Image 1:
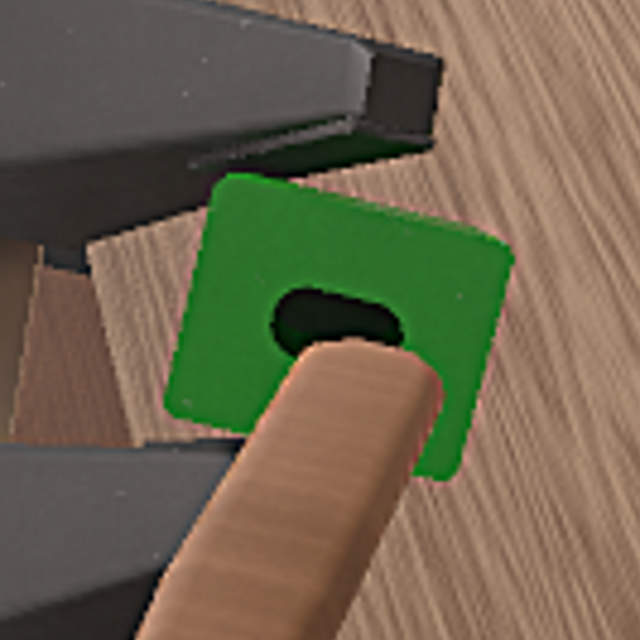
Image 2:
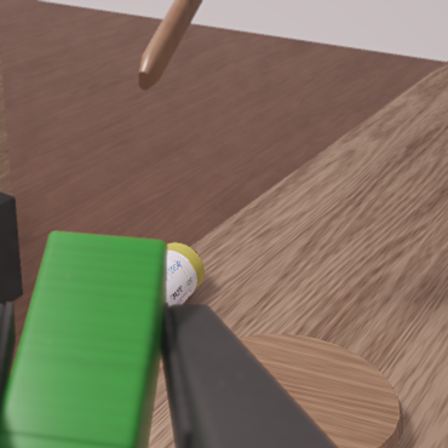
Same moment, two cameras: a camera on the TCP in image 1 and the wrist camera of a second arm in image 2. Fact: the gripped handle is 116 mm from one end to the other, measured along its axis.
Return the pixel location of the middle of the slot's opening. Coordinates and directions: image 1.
x=336, y=330
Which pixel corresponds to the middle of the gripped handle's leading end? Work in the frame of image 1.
x=380, y=364
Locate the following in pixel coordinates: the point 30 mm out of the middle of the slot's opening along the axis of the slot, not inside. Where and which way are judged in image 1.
x=340, y=357
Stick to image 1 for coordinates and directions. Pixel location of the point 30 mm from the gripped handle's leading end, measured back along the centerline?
x=284, y=542
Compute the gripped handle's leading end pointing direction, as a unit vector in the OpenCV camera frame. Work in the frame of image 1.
[0.26, -0.45, 0.85]
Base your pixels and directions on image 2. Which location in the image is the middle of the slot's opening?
x=110, y=283
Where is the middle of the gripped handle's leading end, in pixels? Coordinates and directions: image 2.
x=143, y=81
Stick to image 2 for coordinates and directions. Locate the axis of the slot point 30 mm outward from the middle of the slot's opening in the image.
x=135, y=163
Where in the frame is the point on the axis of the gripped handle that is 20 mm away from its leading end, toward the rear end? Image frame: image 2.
x=177, y=21
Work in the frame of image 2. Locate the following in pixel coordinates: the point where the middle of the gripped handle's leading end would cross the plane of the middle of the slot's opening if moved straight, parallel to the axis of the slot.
x=100, y=288
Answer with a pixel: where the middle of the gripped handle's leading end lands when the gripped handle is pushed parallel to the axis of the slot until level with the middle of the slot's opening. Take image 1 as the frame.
x=363, y=310
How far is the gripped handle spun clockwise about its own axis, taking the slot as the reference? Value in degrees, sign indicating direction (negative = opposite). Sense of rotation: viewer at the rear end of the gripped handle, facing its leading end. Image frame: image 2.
-2
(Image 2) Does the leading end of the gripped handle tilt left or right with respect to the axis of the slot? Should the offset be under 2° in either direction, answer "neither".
Left
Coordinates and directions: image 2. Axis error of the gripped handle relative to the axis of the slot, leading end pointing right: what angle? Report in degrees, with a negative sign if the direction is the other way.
-14
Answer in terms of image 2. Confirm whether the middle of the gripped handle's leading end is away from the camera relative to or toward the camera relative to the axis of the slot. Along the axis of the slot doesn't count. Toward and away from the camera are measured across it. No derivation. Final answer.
Away
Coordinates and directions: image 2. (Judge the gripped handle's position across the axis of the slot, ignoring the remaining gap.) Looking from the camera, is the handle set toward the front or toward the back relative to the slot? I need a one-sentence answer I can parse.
It is set toward the back.
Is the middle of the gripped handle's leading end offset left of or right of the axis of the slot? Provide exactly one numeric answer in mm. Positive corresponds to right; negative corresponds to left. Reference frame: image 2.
-1.7
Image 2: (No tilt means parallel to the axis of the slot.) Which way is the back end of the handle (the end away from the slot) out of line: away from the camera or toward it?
Toward it
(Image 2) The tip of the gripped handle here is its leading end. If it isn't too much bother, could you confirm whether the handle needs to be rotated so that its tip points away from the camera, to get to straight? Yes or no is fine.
No
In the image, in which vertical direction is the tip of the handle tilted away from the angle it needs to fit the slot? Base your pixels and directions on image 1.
Up
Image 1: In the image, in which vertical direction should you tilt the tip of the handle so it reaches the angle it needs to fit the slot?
Down
